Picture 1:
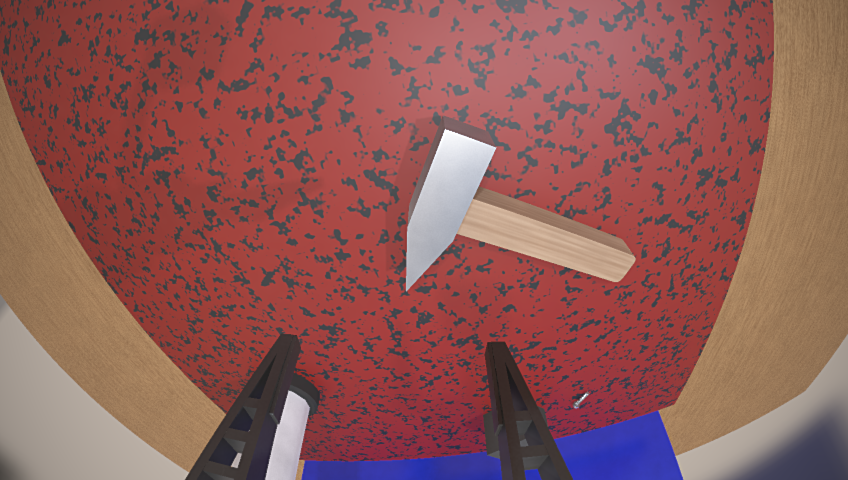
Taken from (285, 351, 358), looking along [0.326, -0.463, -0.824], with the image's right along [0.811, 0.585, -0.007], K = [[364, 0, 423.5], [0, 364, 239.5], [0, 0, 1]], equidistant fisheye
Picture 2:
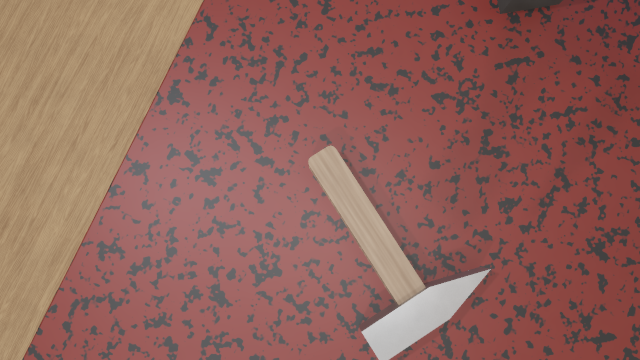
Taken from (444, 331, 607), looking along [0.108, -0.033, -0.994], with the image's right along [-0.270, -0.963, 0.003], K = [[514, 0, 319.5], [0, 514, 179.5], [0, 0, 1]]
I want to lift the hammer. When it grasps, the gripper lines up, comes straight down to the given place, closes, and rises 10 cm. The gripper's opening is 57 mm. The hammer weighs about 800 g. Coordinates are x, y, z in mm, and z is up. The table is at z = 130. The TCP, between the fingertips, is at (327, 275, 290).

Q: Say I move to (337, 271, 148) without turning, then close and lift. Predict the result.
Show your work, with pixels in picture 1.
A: Open fingertips: (373, 175) and (463, 177)
Their height above the table: 18 mm
Way in: a finger hits the hammer at (467, 182).
Answer: A finger hits the hammer on the way in.

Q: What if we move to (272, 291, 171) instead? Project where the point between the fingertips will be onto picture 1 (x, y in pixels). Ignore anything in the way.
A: (339, 103)

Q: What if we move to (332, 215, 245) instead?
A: (342, 340)
